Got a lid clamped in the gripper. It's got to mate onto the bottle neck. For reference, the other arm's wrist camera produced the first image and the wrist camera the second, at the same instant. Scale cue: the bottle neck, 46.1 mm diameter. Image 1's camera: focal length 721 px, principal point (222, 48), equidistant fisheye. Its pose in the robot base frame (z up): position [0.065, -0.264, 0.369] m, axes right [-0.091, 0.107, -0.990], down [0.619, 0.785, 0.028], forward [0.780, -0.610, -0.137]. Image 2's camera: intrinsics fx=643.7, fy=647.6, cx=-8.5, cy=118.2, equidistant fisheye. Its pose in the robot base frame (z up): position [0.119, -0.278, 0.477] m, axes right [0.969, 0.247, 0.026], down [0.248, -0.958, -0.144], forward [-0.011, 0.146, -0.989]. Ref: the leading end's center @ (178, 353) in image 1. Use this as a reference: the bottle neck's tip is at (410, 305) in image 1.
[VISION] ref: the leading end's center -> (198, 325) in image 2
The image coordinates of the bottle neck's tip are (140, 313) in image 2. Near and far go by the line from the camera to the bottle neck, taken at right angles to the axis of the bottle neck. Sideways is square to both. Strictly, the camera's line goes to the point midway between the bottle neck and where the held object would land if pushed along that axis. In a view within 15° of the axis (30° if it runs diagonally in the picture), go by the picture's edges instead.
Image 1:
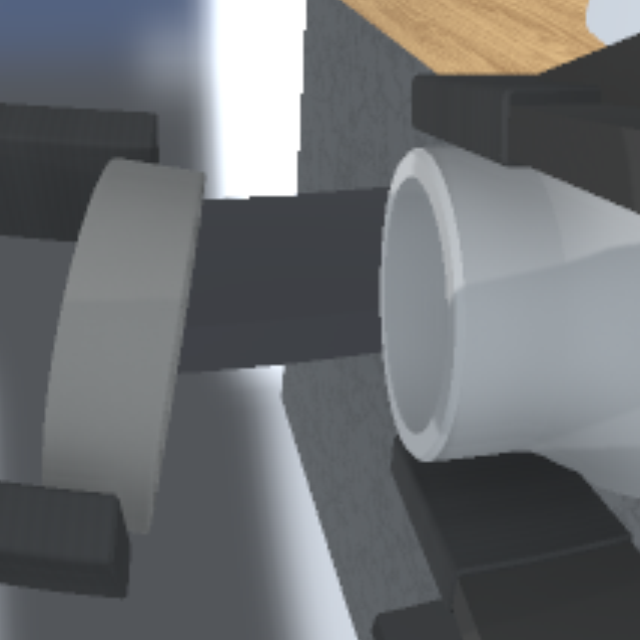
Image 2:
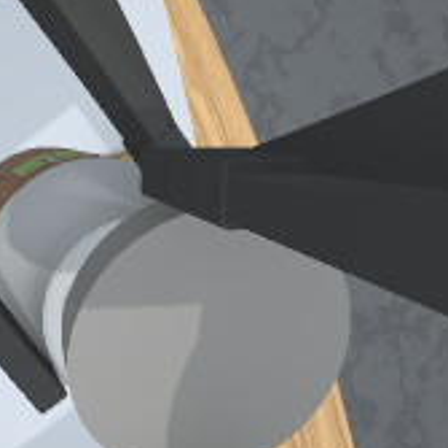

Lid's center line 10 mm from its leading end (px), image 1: (105, 341)
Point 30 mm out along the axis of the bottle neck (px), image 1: (202, 309)
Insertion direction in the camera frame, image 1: [1.00, 0.00, -0.02]
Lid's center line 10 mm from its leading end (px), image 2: (213, 347)
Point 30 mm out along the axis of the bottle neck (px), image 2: (189, 356)
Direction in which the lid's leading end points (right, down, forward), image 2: [0.02, -0.09, 1.00]
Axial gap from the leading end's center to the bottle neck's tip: 33.1 mm
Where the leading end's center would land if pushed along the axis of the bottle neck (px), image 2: (141, 283)
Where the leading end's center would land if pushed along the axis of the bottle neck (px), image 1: (418, 348)
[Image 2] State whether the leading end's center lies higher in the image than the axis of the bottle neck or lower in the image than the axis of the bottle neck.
Higher
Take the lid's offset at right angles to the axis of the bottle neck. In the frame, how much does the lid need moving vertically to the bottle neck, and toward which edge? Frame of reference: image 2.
7.4 mm, toward the bottom edge
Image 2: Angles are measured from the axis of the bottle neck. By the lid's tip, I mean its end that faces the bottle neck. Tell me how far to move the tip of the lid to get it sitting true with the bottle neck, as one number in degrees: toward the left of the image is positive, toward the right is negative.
7°
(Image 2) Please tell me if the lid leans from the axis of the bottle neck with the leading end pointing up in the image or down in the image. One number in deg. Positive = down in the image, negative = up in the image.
-5
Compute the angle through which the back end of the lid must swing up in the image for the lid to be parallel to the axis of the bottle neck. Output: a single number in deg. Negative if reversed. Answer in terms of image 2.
5
